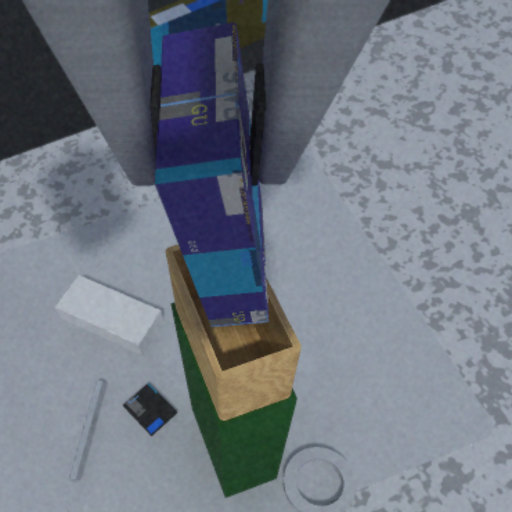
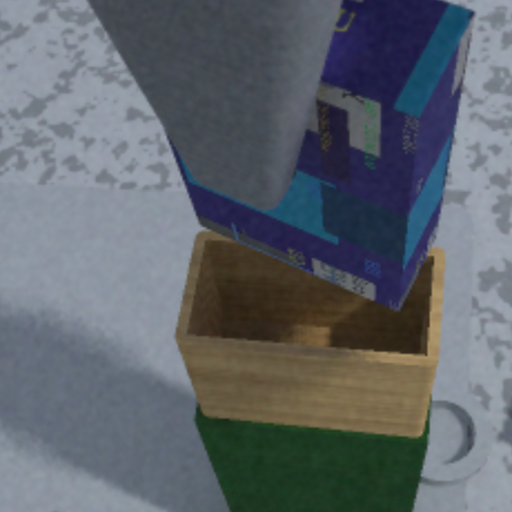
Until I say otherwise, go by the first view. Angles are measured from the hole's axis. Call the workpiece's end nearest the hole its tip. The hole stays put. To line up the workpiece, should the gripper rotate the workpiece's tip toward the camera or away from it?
Rotate the tip 3° toward the camera.

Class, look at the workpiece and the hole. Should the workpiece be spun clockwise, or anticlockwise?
anticlockwise

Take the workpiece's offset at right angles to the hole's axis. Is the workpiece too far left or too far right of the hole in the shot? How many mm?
Right, 2.7 mm

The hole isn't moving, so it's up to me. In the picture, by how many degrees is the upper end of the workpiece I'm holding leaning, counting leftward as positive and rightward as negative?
8°
